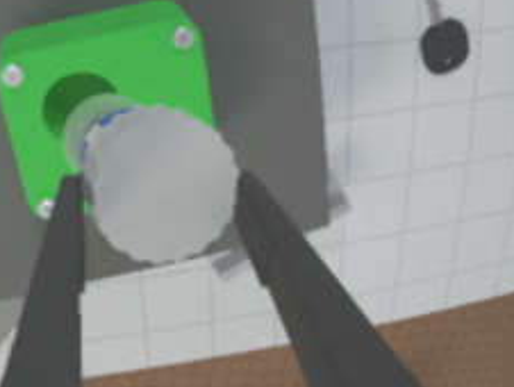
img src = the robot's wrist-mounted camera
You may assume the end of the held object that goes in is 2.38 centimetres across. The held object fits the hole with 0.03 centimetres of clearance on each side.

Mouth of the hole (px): [81, 109]
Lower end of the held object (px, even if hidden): [107, 138]
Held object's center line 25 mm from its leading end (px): [130, 158]
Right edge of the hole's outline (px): [120, 101]
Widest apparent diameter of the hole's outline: 80 px
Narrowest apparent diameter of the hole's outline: 73 px
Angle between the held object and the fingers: 14°
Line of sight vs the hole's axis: 23°
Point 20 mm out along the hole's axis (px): [87, 136]
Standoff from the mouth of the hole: 31.8 mm
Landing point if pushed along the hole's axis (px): [96, 94]
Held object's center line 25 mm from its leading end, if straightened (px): [118, 183]
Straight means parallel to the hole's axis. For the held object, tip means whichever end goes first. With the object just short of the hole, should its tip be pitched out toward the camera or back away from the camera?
Out toward the camera
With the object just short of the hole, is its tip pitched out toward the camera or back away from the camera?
Back away from the camera
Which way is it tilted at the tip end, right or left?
left
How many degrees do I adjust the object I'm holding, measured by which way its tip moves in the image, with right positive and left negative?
9°
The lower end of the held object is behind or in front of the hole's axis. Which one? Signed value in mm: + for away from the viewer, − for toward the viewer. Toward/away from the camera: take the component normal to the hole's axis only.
-3.8
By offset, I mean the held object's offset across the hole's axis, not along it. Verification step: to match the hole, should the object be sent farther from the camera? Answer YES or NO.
YES
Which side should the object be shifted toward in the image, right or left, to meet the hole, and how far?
Left, 5.2 mm
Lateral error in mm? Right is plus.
5.2 mm
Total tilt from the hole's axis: 15°
